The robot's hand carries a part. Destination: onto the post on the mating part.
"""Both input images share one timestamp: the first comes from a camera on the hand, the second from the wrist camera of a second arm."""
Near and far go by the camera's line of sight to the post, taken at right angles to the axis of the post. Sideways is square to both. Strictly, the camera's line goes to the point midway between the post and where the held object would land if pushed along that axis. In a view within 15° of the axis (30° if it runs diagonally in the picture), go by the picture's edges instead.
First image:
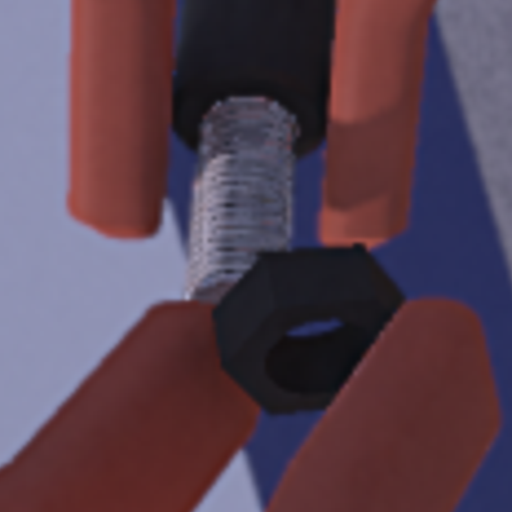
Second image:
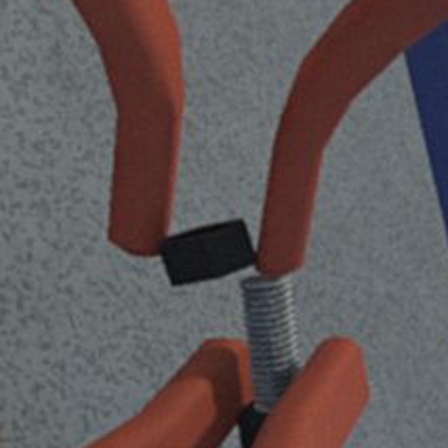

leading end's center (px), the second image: [215, 272]
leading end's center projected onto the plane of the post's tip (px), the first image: [310, 279]
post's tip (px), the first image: [233, 310]
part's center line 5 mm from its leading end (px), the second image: [201, 232]
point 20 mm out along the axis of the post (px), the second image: [245, 115]
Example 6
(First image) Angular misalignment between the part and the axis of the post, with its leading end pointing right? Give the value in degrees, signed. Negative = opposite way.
-10
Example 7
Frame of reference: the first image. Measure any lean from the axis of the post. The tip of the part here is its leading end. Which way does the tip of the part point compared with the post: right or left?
Left
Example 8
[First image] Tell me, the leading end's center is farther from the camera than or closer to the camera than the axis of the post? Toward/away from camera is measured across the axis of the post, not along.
closer
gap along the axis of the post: 1.6 mm
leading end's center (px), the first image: [309, 298]
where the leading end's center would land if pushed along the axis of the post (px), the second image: [217, 284]
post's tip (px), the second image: [264, 278]
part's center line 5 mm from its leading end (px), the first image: [321, 356]
